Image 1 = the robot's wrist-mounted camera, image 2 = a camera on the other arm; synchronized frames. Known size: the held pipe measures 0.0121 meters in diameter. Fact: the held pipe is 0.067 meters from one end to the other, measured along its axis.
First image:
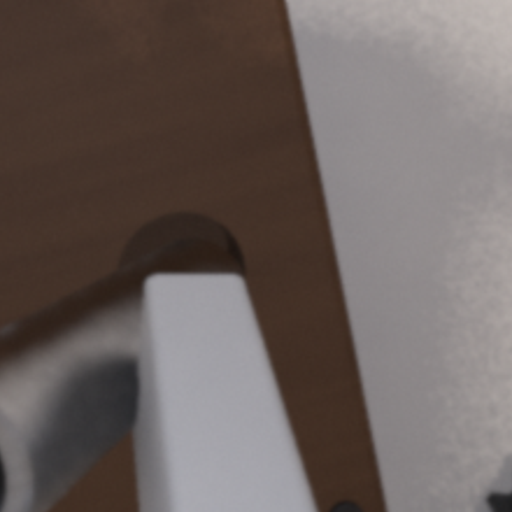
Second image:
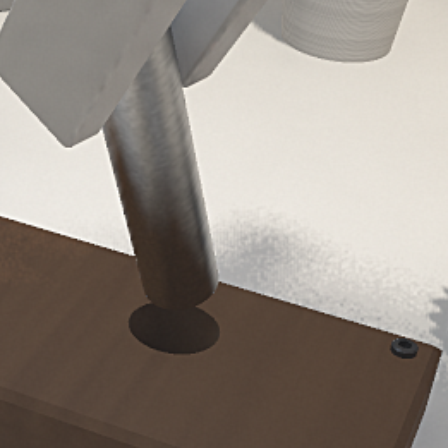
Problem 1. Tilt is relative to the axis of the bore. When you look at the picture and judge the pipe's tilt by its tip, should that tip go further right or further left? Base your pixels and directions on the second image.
The tip should go further left.
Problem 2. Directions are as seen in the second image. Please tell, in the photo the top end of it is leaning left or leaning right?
left
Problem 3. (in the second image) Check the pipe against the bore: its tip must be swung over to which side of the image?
Left
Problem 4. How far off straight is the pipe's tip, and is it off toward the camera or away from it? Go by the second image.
17.1°, away from the camera
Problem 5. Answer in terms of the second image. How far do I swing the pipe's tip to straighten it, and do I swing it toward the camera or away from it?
17.1°, toward the camera
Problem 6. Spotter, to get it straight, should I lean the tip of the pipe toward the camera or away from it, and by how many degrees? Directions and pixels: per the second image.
Toward the camera, 17.1°
